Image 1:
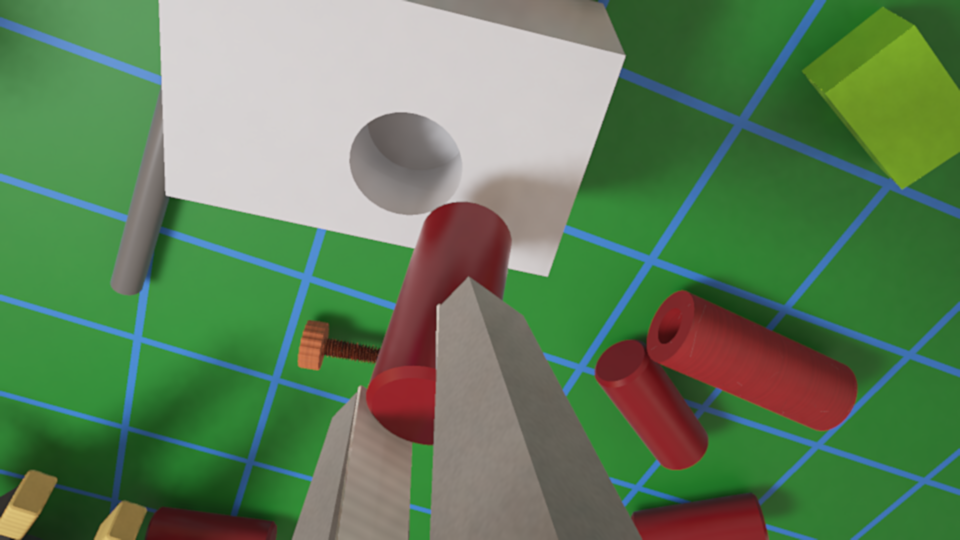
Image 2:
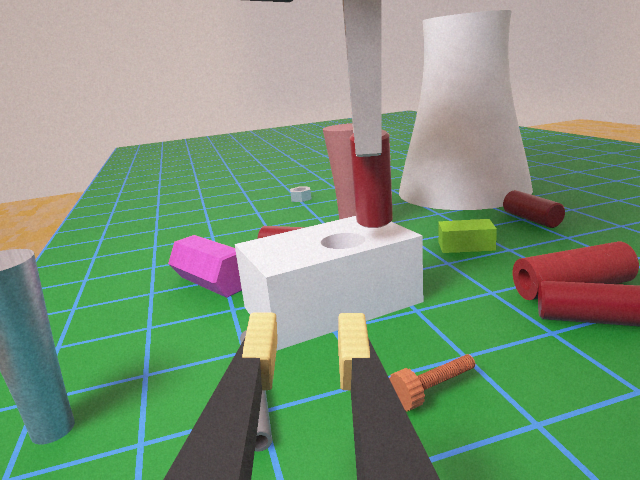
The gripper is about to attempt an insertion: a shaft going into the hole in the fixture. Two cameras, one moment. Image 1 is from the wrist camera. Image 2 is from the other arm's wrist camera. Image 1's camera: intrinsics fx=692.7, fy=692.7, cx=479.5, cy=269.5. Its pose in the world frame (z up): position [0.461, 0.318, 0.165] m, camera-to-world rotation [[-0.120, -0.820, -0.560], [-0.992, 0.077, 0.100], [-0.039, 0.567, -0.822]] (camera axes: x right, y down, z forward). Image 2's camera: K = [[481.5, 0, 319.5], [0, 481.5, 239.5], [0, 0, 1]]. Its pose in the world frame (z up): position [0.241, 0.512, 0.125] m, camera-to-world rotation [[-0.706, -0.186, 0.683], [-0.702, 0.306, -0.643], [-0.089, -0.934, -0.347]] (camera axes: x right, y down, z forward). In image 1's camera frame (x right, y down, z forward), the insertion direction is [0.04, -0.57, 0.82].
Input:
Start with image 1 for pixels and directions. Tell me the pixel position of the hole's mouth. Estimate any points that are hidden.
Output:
[405, 166]
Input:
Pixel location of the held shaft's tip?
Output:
[467, 236]
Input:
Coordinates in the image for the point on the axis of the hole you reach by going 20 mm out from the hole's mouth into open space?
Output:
[391, 215]
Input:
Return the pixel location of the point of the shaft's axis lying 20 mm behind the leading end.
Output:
[450, 303]
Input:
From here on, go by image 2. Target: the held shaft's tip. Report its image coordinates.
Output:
[374, 221]
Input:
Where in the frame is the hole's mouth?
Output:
[342, 240]
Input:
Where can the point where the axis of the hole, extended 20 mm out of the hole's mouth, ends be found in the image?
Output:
[339, 203]
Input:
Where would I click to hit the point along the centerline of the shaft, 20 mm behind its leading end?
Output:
[372, 184]
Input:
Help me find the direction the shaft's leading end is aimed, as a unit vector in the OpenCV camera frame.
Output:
[0.11, 0.88, 0.47]
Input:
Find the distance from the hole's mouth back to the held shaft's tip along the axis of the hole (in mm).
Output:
9.3
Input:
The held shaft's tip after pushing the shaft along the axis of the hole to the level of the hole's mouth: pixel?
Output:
[375, 238]
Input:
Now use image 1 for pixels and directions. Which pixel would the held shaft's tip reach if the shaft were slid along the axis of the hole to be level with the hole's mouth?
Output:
[469, 212]
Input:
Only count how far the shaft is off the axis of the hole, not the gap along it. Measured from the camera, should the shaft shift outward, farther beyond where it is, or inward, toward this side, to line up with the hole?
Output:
Inward
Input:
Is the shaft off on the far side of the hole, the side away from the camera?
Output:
Yes
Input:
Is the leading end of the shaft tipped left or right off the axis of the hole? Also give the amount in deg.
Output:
4° right
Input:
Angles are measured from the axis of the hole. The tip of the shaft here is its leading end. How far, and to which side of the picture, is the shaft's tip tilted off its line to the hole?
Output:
4° to the right
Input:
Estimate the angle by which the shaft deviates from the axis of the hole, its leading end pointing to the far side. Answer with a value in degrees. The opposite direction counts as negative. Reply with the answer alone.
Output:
-6
